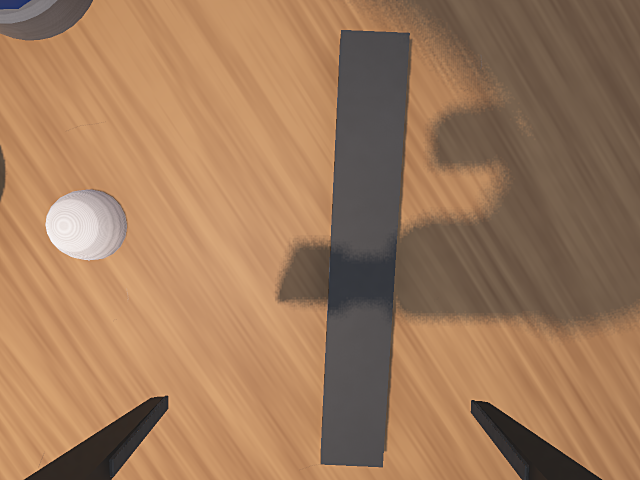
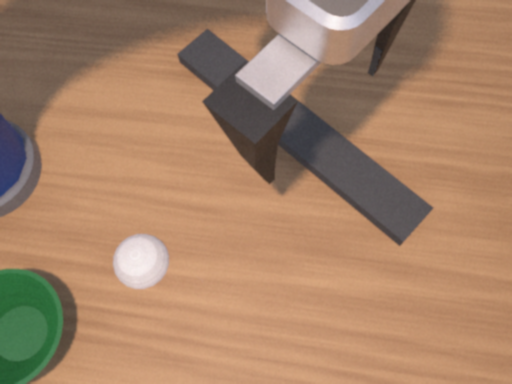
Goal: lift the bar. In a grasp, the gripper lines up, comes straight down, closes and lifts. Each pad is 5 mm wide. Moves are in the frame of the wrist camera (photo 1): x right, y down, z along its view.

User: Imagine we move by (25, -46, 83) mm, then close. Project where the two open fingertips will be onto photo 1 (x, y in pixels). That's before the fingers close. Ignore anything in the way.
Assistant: (273, 257) and (446, 259)

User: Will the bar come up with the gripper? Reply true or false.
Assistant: true
